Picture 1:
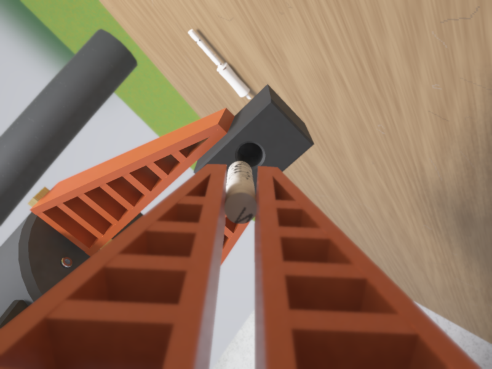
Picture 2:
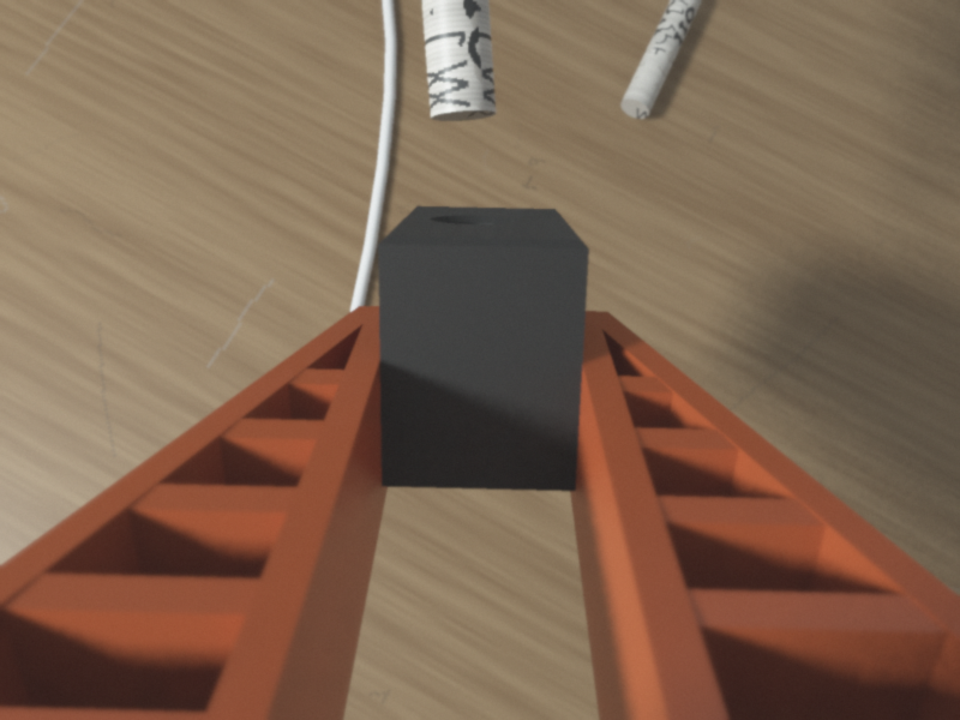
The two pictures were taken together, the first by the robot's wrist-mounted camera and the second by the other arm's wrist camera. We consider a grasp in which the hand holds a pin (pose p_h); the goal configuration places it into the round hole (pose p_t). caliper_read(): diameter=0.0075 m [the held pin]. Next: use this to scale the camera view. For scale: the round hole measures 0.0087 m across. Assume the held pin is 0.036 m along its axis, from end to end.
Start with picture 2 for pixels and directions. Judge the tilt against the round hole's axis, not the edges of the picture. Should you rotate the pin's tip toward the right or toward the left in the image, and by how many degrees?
Toward the left, 5°
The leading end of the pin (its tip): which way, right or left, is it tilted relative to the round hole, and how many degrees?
Right, 5°
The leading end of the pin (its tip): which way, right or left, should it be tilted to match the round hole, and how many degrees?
Left, 5°
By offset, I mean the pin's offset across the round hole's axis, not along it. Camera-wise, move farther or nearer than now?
Farther
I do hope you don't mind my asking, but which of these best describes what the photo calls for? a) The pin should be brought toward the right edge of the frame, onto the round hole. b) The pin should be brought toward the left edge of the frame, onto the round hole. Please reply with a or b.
a
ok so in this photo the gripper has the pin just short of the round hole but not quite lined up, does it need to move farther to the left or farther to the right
farther to the right
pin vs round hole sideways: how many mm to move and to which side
1 mm, right
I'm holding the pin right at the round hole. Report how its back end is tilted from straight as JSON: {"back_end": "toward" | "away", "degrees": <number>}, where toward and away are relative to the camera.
{"back_end": "away", "degrees": 8}
